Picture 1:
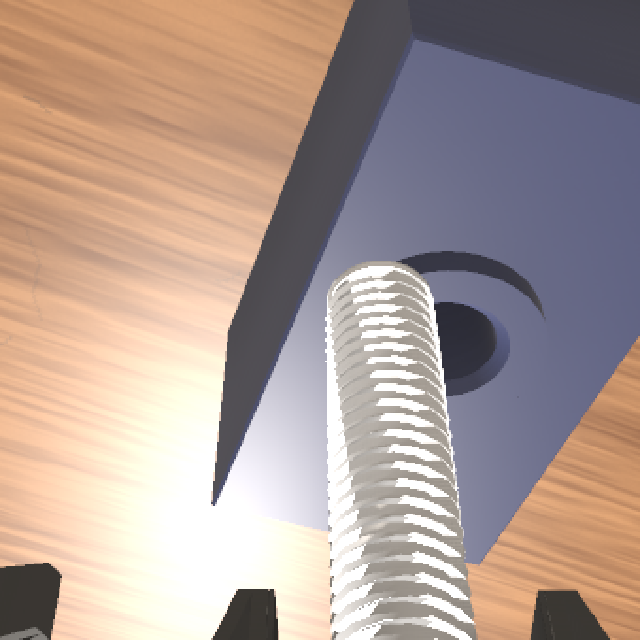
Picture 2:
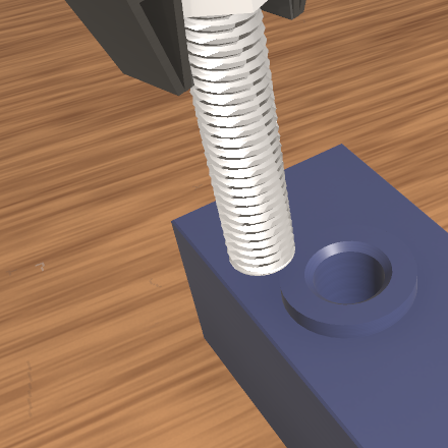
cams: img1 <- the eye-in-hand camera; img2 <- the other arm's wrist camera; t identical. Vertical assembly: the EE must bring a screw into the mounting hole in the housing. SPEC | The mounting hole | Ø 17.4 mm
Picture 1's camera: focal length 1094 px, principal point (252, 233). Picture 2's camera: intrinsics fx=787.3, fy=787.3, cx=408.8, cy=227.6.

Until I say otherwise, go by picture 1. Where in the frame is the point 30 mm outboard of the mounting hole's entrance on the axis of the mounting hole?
(463, 498)
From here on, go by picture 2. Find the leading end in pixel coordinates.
(262, 253)
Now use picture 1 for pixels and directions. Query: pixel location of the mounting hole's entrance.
(443, 350)
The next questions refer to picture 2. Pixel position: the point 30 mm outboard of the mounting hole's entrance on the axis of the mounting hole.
(340, 175)
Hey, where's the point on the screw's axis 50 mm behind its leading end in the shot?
(228, 69)
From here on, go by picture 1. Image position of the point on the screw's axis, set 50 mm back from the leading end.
(399, 590)
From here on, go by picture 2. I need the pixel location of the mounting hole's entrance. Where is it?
(348, 271)
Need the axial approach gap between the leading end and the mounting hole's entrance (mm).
6 mm
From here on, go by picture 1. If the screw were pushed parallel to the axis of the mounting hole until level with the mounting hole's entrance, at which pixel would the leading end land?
(377, 271)
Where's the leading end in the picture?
(379, 298)
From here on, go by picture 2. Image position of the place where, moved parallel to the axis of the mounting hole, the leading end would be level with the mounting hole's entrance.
(265, 272)
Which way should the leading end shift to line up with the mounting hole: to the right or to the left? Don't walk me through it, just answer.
right
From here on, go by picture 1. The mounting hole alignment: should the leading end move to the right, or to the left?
right
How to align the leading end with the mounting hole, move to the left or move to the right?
right
